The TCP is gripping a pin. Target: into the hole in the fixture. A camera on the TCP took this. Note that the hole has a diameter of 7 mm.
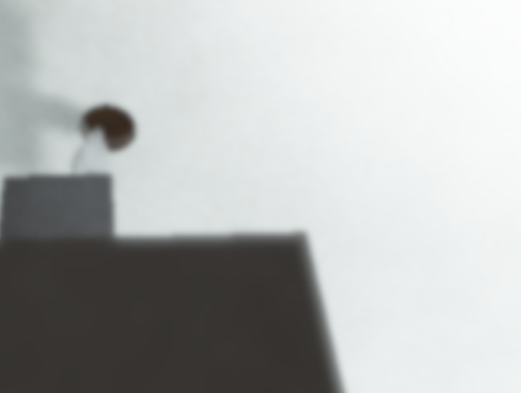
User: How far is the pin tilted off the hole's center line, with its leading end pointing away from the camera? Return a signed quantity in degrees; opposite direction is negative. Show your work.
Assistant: If it were straight, the pin would be seen about 35° from end-on
It's seen about 35° from end-on
Its back end leans 35 - 35 = 0°
Final answer: 0
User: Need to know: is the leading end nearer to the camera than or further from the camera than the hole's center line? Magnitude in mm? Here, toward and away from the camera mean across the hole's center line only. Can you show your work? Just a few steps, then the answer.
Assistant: Leading end at (98, 129), hole at (108, 128)
Gap along the axis ≈ 0.1 mm
Pushed straight in, it lands at (98, 128)
Its miss has a component of 2.0 px further from the camera
Scale that way ≈ 6.98 px/mm
Offset = 2.0 / 6.98 = 0.3 mm
Final answer: further, 0.3 mm
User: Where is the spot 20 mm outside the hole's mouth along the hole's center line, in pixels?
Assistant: (86, 234)
